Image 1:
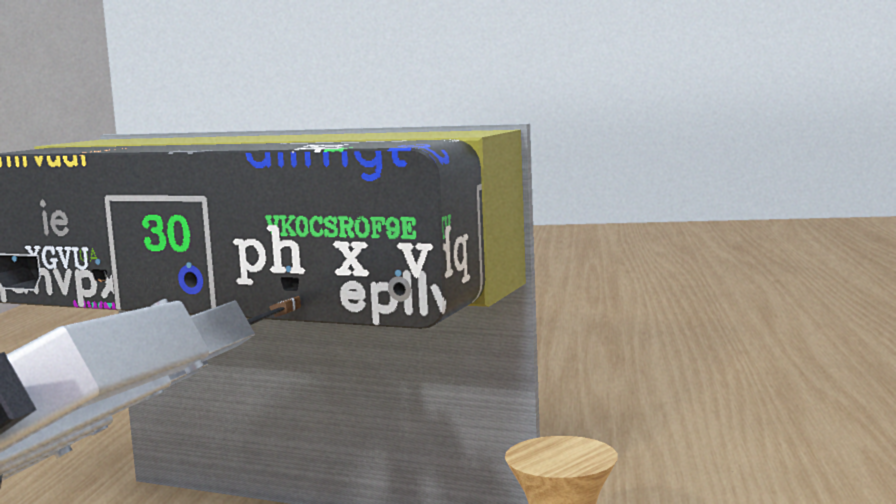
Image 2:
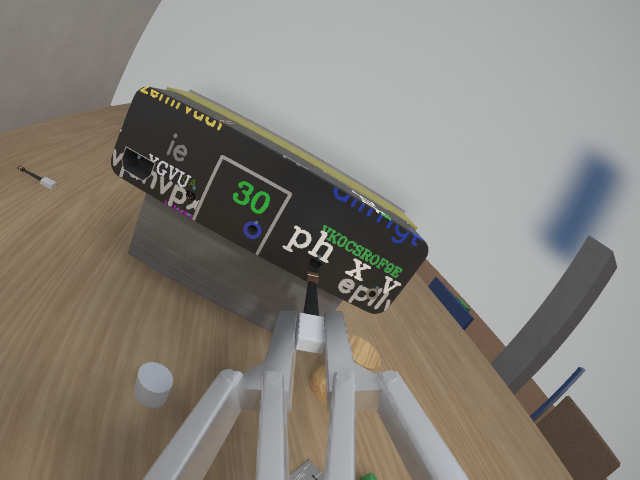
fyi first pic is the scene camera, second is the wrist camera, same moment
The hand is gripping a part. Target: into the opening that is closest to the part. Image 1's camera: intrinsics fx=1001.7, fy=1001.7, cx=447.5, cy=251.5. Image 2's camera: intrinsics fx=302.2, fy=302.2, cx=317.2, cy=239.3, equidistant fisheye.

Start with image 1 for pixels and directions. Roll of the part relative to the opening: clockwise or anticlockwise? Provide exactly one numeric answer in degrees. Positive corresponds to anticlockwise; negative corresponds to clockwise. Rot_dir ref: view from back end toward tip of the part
17
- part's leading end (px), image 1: (293, 303)
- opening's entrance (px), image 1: (290, 284)
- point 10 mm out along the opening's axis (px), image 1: (273, 290)
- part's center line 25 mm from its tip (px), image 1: (250, 321)
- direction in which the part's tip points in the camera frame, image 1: [0.39, -0.17, 0.90]
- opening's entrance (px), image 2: (314, 263)
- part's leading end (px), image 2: (312, 275)
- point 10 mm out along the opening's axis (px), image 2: (314, 271)
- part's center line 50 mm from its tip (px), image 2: (310, 327)
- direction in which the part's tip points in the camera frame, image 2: [0.00, -0.35, 0.94]
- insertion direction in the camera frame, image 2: [0.00, -0.35, 0.94]
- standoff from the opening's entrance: 1.8 mm
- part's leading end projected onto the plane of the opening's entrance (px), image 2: (312, 273)
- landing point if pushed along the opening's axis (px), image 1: (296, 302)
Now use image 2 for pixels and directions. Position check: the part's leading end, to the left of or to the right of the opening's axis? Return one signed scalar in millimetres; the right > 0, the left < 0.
-1.2
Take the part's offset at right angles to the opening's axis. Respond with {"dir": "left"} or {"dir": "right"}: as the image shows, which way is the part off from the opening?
{"dir": "left"}
